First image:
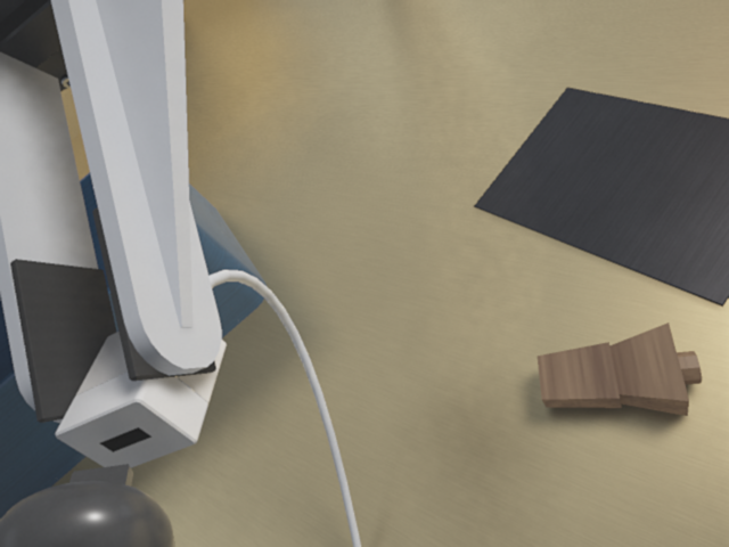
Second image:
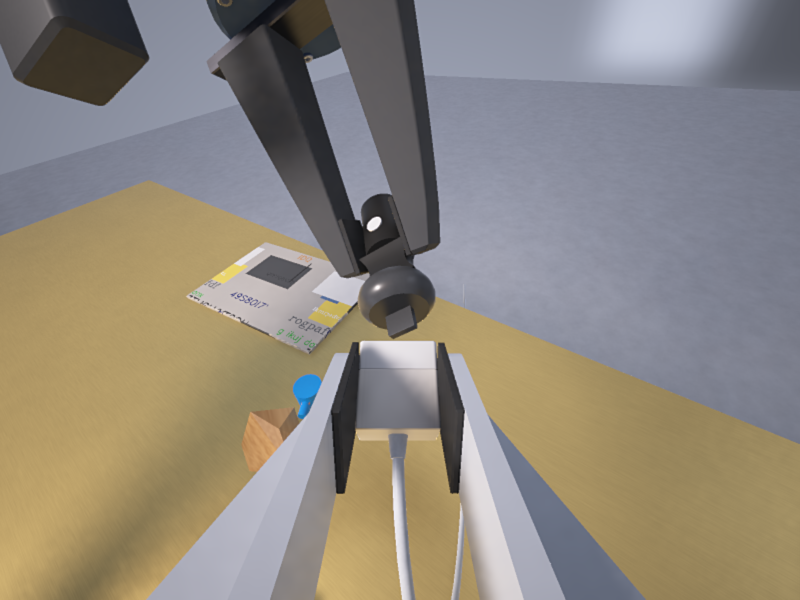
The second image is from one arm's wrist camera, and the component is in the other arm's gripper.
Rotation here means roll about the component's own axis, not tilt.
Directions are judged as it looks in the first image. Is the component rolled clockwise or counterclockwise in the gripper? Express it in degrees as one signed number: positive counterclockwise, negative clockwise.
0.0
